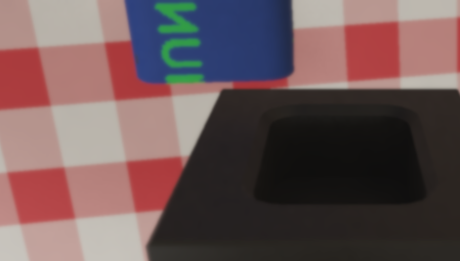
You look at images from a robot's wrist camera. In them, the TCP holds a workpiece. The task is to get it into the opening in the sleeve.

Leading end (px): (224, 53)
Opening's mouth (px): (339, 146)
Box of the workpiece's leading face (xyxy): [131, 29, 294, 85]
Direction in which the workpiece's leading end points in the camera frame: [0.01, 0.87, 0.50]
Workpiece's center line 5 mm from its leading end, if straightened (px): (220, 7)
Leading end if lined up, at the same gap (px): (339, 67)
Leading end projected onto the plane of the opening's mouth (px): (231, 128)

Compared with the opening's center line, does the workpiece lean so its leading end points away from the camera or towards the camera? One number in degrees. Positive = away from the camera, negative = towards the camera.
-2

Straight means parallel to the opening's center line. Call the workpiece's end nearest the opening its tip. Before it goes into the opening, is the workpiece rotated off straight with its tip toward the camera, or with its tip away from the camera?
It's rotated with its tip toward the camera.

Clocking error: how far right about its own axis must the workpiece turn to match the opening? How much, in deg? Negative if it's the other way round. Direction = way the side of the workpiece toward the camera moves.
-4

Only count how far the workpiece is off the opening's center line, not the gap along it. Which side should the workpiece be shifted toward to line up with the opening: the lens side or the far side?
the lens side

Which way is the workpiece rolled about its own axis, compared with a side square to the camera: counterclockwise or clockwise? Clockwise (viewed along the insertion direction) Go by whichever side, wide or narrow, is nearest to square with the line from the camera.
Clockwise
